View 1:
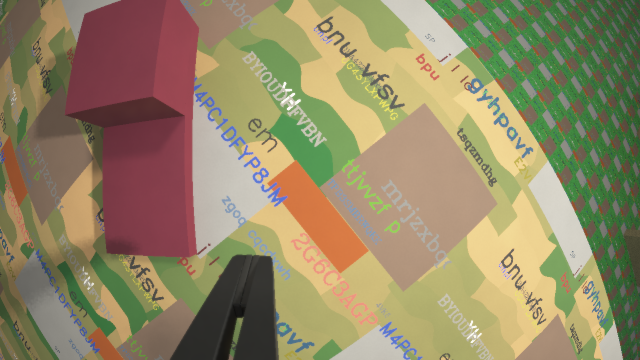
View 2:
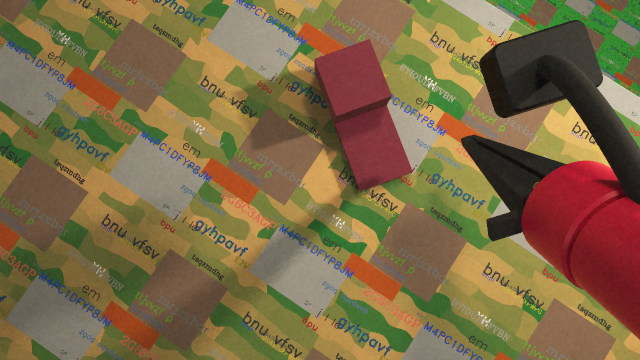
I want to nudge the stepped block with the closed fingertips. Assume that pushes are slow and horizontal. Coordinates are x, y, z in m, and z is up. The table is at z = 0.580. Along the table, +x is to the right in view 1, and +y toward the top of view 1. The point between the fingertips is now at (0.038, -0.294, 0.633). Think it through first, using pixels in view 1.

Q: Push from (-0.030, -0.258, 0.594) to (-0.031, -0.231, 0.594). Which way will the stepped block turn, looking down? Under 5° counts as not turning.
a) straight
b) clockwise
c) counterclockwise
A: Center of mass: (135, 91)
Path: (134, 158) to (137, 102)
The line of the push goes through the center of mass.
That leaves almost no lever to turn it.
Answer: a
